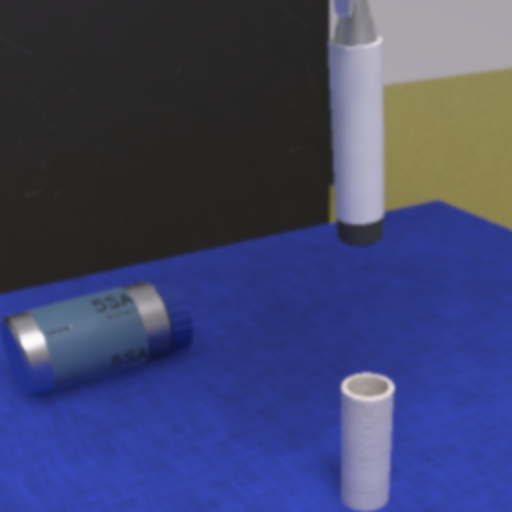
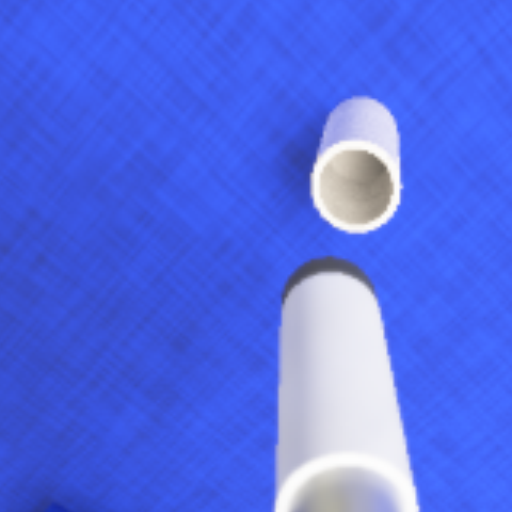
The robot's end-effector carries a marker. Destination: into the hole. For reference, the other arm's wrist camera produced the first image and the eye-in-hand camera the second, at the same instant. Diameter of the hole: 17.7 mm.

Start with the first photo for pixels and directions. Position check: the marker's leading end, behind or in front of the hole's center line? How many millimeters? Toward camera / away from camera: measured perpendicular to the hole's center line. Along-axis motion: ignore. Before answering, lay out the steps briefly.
The first photo: leading end at x=360, y=237, hole at x=367, y=386
The second photo: leading end at x=329, y=300, hole at x=356, y=187
Let g be the gap along the axis, d the offset away from the first photo's camera, and s the offset to the right in the first photo
s ≈ -4.0 mm
In the first photo it looks 54.5 mm out along the axis: 0.87 g + 0.5 d = 54.5
In the second photo it looks -2.8 mm across the axis (right is positive): -0.96 d - 0.28 s = -2.8
Solving: g = 60.3 mm, d = 4.1 mm
Answer: 4.1 mm behind
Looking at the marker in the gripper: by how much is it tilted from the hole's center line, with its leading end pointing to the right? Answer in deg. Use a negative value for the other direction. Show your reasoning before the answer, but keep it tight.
Leading end at x=360, y=237
50 mm back along its center line: x=356, y=94
If it were straight, that would be at x=363, y=91
The difference has a component of 6.4 px to the left
At about 3.0 px/mm, that's 6.4 / 3.0 = 2.1 mm
Its rear end leans asin(2.1 / 50) = 2° that way, so its leading end points to the right
Answer: 2
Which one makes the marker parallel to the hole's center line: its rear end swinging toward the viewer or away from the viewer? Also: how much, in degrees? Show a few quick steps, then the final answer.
If it were straight, the marker would be seen about 70° from end-on
It's seen about 66° from end-on
Its rear end leans 70 - 66 = 4° toward the viewer, so its leading end points away from the viewer
Answer: 4° away
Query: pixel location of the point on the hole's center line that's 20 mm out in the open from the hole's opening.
x=368, y=341
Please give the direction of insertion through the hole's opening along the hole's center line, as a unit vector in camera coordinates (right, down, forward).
[0.01, 0.83, 0.56]
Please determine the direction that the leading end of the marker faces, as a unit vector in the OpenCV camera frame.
[0.05, 0.78, 0.62]
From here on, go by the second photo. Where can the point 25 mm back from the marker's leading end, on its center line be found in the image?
x=334, y=362
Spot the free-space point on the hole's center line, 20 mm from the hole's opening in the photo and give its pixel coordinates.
x=353, y=212
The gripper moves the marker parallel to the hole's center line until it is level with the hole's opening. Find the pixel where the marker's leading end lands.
x=342, y=207
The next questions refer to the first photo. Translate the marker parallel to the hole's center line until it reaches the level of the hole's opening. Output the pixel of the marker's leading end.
x=357, y=380
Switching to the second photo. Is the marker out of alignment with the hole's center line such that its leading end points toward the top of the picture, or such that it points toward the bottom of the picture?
Up
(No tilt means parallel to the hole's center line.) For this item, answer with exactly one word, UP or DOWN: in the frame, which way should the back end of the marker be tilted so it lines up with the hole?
UP
